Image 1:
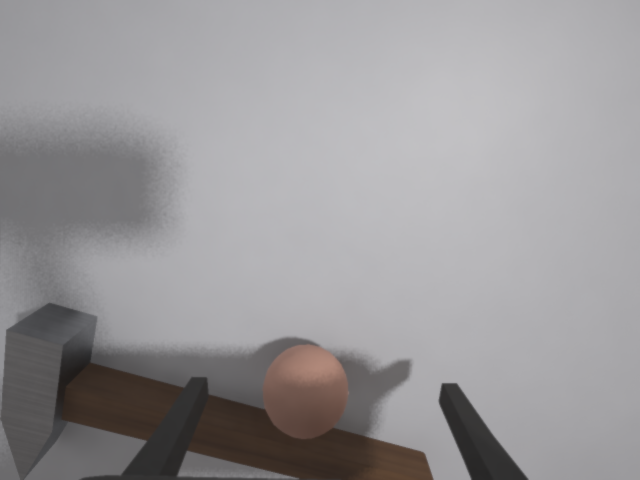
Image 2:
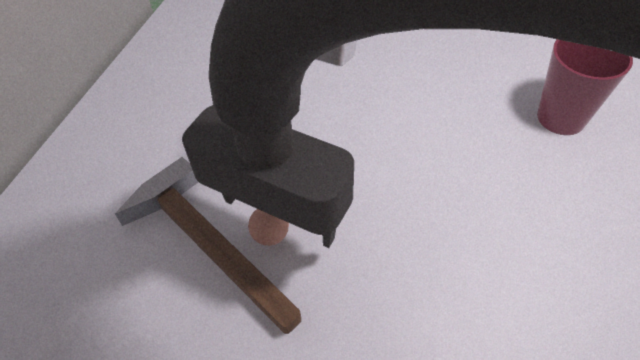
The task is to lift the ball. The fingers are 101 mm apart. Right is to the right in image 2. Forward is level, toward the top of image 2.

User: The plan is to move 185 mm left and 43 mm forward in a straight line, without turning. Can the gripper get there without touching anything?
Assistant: No.
